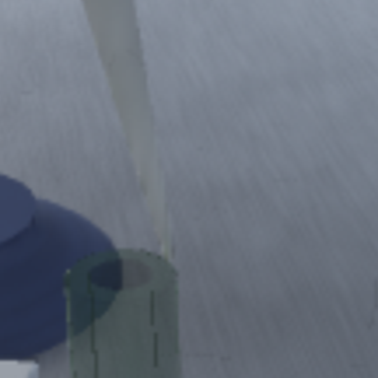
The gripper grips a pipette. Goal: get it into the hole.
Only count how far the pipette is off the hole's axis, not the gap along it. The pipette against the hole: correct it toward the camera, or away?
away
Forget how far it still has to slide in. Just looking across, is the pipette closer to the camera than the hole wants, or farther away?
closer
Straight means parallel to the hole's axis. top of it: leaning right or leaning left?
left
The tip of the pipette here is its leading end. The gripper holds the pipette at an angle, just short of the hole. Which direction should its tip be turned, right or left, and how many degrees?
Left, 10 degrees
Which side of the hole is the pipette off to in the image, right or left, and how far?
Right, 6.4 mm
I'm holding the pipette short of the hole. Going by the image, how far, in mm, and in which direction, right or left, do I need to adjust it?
6.4 mm, left
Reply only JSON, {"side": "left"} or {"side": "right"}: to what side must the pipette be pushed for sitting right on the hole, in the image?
{"side": "left"}
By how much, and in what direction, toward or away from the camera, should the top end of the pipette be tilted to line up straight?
8° away from the camera
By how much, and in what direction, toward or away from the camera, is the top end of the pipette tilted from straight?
8° toward the camera
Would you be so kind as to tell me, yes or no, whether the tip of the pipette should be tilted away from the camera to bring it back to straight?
No
